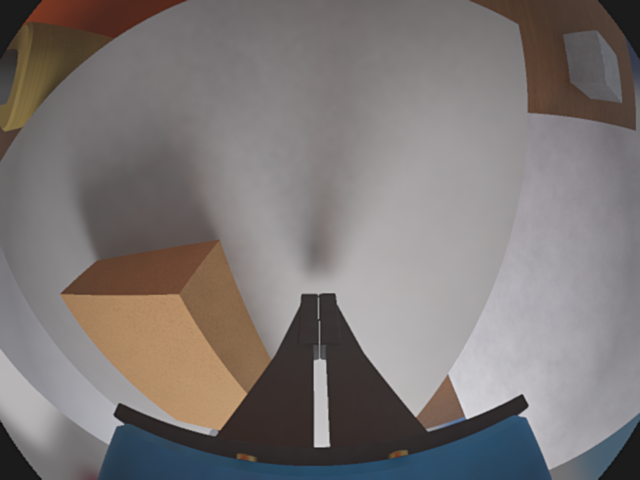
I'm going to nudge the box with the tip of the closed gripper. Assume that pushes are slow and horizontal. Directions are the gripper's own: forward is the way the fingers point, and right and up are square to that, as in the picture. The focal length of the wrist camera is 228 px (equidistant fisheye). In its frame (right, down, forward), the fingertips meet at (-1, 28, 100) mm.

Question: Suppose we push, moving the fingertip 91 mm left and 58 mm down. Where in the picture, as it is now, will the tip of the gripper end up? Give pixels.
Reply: (188, 358)

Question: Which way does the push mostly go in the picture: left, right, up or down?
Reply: left

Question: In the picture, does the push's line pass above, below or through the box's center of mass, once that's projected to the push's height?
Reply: Through it

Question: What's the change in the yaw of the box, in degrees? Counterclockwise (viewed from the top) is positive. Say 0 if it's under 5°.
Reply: 0

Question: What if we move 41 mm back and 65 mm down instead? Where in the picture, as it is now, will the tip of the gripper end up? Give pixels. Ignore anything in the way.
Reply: (321, 432)
